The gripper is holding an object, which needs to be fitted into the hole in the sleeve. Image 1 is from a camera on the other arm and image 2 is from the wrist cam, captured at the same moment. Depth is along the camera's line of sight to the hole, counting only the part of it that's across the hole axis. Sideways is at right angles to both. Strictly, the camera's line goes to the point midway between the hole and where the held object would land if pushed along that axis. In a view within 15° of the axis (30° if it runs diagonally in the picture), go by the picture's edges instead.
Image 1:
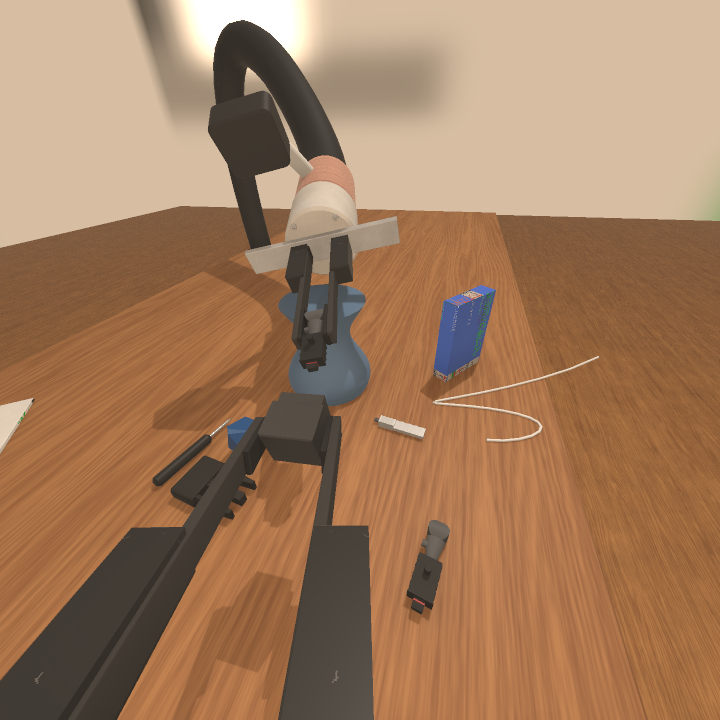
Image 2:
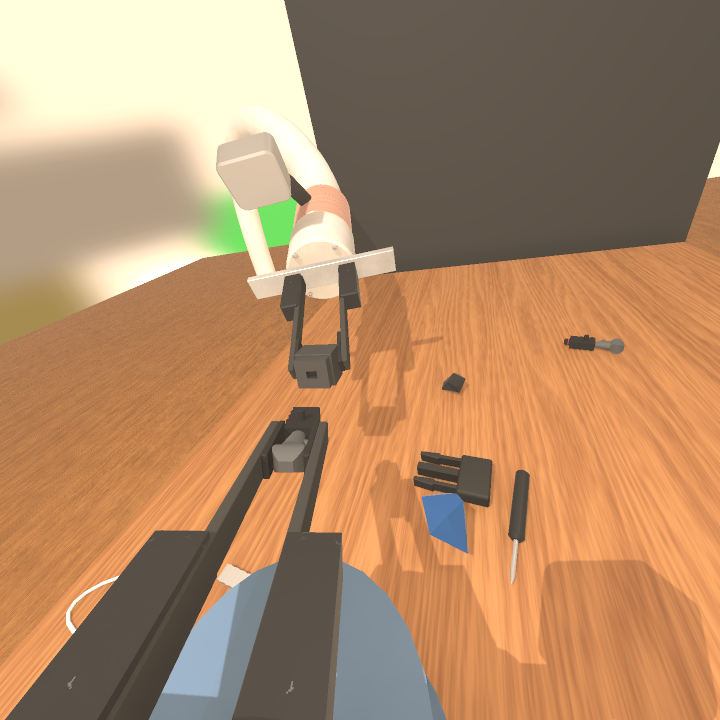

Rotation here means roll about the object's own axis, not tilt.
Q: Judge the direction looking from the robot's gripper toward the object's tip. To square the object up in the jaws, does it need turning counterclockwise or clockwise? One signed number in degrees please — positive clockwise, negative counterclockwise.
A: 0
